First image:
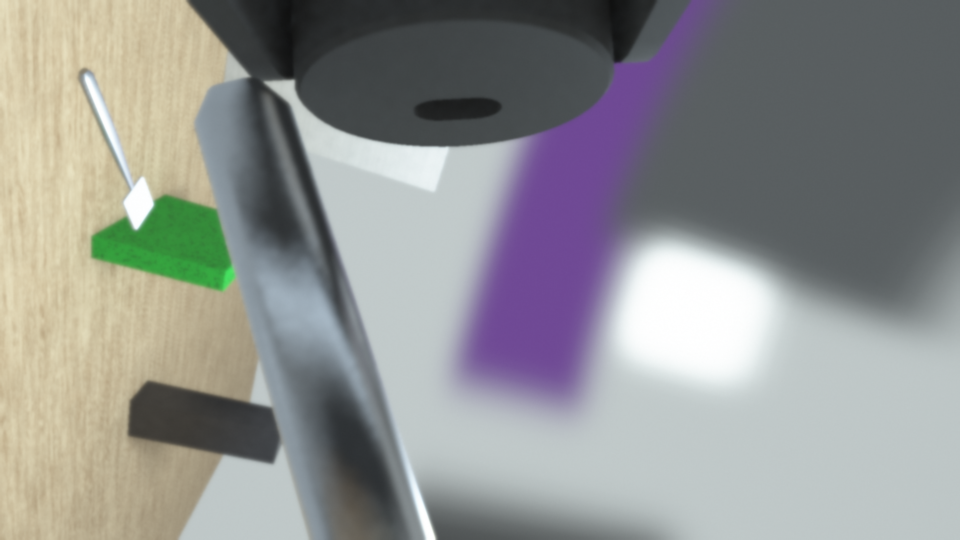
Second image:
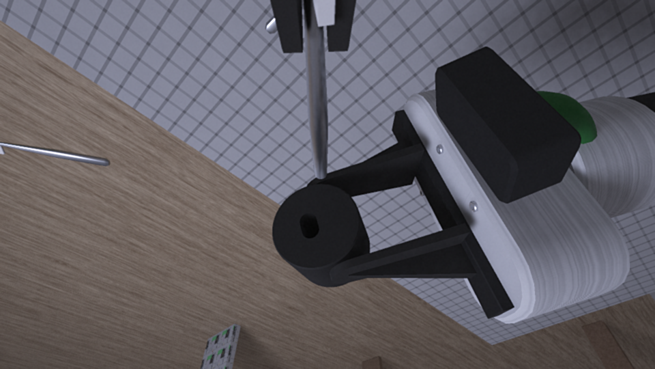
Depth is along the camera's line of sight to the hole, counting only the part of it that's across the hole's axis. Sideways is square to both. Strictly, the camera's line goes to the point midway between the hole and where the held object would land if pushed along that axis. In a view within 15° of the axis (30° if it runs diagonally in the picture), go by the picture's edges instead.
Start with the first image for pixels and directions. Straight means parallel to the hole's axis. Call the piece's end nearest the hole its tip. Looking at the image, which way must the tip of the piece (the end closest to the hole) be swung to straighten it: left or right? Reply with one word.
right
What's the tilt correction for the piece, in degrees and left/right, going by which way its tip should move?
15° right
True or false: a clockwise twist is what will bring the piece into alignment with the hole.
False
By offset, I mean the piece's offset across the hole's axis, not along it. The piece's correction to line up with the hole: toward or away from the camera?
Away
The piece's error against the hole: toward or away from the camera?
Toward
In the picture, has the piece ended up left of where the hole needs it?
Yes
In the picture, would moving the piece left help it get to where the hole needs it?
No
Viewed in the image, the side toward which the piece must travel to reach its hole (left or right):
Right
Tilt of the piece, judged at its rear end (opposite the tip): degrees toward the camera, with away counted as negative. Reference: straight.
13°
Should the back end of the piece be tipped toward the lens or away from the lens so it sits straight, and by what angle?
Away from the lens, 13°
